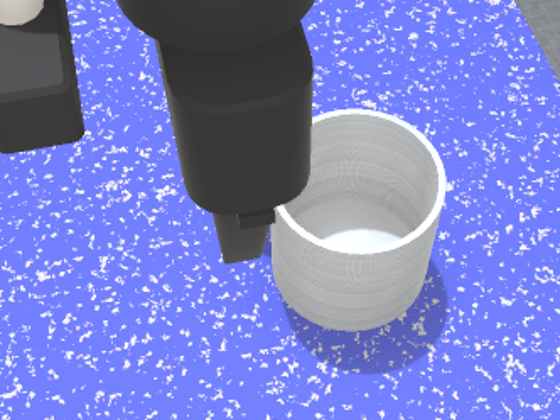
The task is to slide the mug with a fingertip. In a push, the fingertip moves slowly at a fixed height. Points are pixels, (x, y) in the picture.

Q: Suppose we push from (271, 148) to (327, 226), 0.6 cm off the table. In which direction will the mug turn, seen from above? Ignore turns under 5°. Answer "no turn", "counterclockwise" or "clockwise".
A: no turn
